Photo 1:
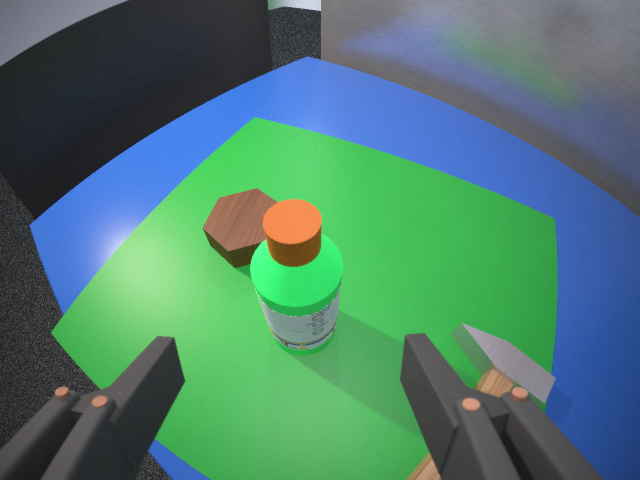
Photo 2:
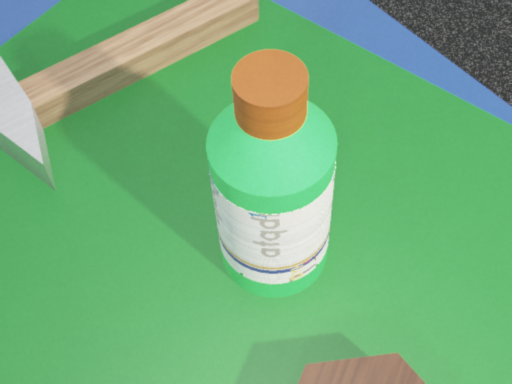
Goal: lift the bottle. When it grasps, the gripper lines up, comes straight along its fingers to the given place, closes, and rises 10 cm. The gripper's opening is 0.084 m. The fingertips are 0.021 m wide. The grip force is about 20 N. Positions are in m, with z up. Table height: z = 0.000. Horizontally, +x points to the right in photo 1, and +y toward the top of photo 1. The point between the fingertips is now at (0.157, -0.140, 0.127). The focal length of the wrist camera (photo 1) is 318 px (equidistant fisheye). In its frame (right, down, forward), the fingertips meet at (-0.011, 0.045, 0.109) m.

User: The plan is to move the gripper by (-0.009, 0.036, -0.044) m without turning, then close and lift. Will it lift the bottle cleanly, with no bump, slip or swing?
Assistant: No

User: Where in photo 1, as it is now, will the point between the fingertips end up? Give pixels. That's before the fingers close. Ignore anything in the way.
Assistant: (280, 320)

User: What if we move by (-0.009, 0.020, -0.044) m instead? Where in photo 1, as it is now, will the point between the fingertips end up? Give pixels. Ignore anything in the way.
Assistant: (279, 349)

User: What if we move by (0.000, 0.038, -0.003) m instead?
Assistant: (292, 280)

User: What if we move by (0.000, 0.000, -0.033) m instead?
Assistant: (294, 382)

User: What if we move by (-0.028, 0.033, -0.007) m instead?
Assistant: (229, 293)

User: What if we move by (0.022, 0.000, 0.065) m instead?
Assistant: (380, 270)

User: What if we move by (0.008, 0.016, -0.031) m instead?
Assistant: (312, 350)

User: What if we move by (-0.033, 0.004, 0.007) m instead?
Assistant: (197, 343)
